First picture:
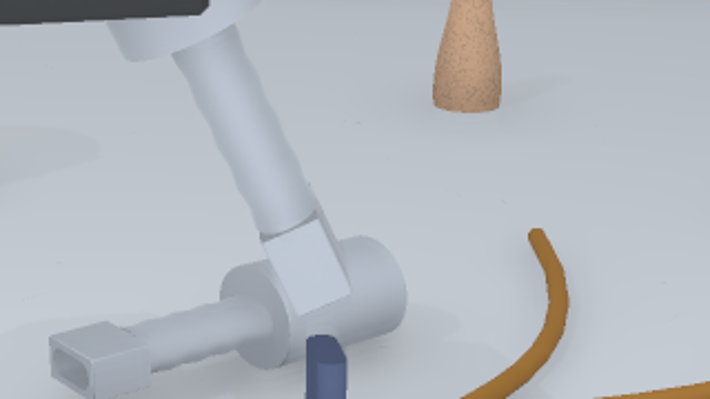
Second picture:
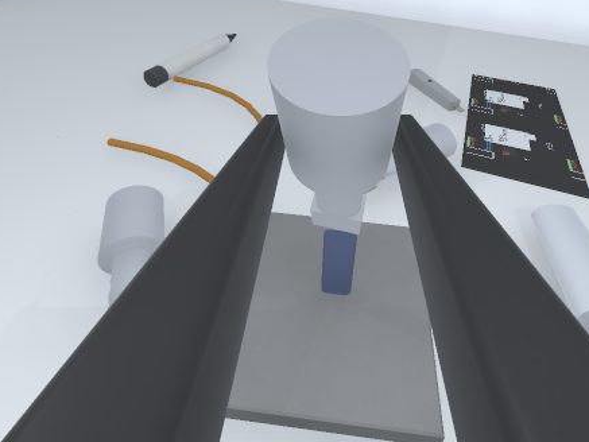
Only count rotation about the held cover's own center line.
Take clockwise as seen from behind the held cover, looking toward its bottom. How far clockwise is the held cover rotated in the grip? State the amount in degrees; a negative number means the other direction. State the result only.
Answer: 13

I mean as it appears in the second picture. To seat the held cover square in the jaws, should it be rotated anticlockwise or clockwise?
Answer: Anticlockwise

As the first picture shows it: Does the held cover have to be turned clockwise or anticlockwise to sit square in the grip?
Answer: Anticlockwise
